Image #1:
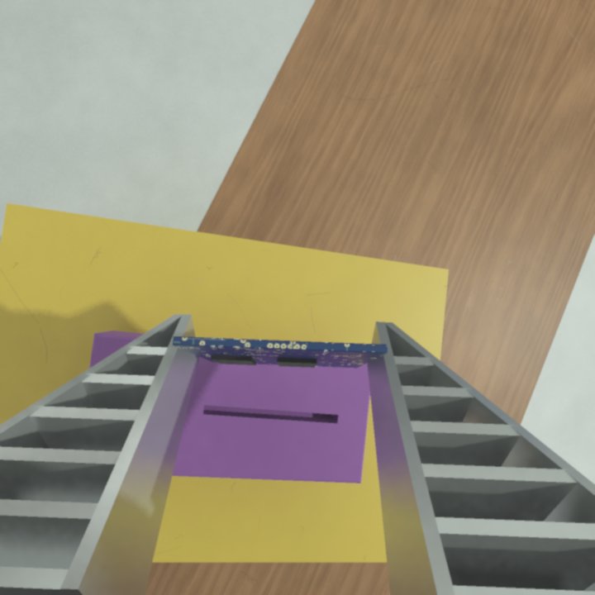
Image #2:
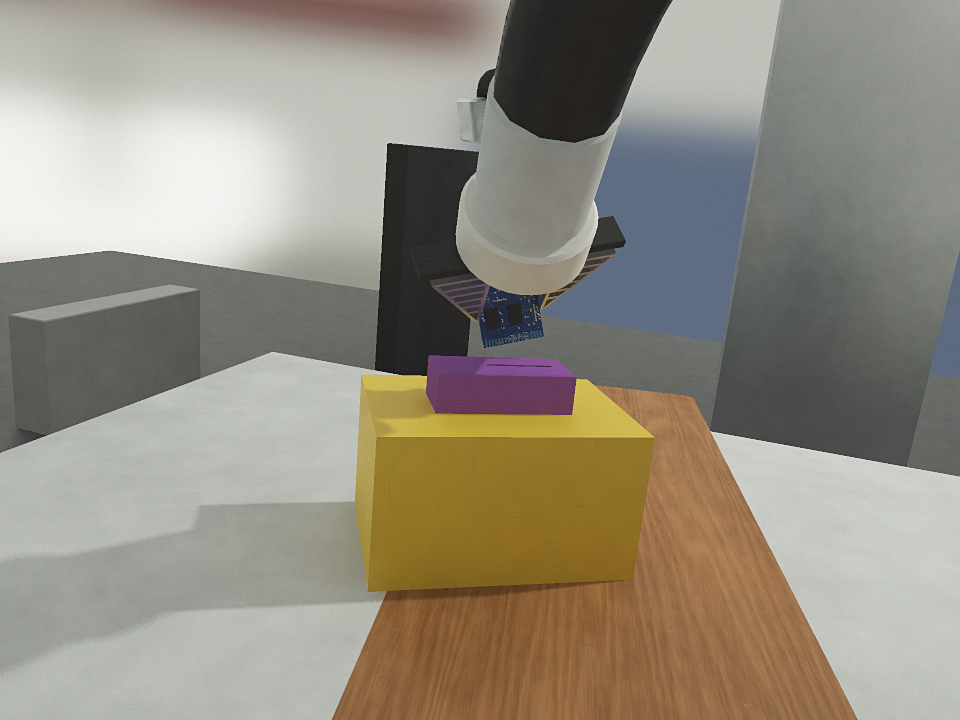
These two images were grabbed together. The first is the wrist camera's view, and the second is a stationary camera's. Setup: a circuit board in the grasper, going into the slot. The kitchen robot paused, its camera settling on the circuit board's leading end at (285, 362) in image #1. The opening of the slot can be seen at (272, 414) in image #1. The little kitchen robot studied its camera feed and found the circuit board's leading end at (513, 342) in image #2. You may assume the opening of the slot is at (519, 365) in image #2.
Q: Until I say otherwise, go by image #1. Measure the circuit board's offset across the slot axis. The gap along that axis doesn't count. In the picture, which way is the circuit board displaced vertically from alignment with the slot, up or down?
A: Up
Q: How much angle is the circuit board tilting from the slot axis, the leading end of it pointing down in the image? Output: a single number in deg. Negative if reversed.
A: 11
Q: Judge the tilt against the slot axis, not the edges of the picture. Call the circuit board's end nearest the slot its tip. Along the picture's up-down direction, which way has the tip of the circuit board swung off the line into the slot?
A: Downward
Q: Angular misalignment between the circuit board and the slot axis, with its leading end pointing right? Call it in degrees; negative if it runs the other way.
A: 11
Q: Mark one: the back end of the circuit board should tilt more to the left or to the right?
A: right
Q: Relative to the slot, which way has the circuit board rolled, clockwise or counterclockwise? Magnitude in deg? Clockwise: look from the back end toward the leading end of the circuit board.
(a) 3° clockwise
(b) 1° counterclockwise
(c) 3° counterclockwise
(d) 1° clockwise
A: c
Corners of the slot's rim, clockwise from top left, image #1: (204, 405), (338, 414), (337, 423), (202, 414)
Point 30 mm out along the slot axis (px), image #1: (293, 446)
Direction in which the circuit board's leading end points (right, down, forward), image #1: [0.00, 0.22, 0.98]
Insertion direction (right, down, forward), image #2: [-0.09, 0.96, 0.25]
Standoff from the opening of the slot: 9.9 mm
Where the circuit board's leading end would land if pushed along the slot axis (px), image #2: (512, 358)
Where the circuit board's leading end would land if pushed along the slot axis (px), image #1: (279, 358)
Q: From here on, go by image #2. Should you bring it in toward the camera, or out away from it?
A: In toward the camera
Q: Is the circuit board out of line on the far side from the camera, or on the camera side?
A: On the far side from the camera, 15.2 mm.
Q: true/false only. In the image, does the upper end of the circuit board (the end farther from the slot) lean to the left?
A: true
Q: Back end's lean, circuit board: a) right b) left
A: b
